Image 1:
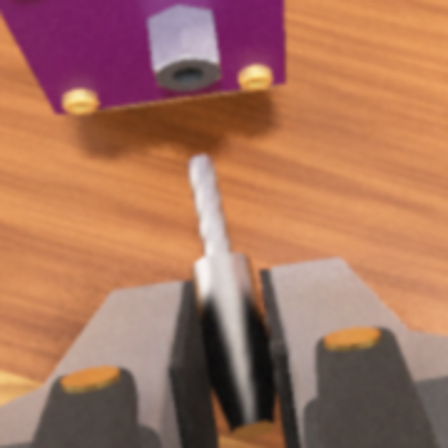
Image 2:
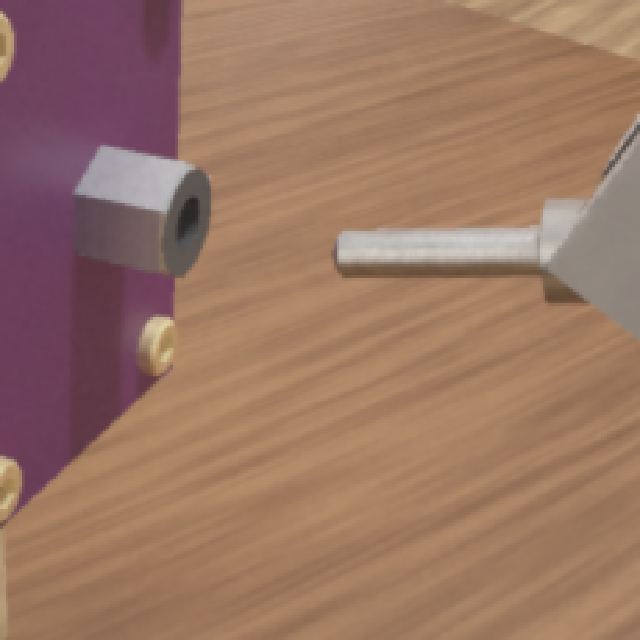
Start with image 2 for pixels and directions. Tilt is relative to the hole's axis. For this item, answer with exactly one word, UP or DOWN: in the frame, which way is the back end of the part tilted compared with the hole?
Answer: UP
